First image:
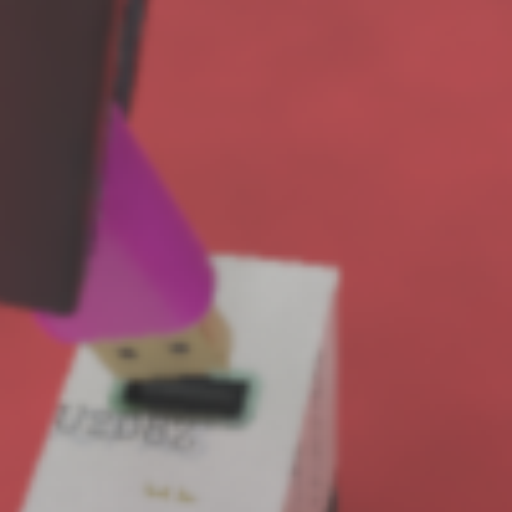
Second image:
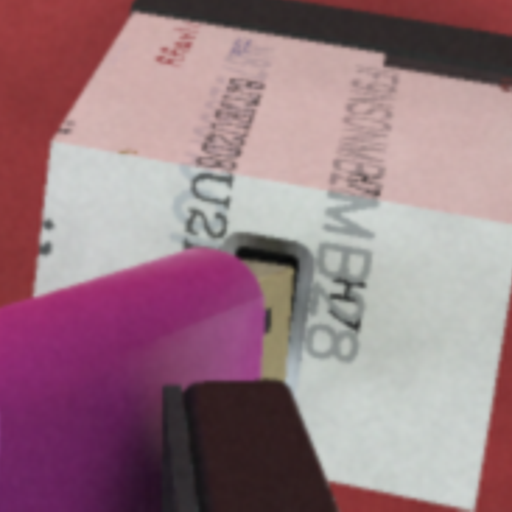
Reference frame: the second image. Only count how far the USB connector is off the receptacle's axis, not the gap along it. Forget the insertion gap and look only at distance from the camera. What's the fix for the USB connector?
Move it away from the camera.
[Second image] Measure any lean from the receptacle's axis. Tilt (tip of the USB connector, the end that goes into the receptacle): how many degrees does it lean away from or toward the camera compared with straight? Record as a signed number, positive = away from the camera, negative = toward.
10°
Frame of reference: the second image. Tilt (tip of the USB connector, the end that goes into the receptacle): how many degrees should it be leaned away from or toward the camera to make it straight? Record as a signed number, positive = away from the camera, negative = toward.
-10°
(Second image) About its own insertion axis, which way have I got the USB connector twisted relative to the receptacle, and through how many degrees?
Counterclockwise, through 6 degrees.
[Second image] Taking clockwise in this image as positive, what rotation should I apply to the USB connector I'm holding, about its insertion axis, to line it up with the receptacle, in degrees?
+6°
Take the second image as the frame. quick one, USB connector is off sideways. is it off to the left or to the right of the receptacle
to the right
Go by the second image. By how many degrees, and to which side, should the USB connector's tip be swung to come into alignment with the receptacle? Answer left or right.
17 degrees, left
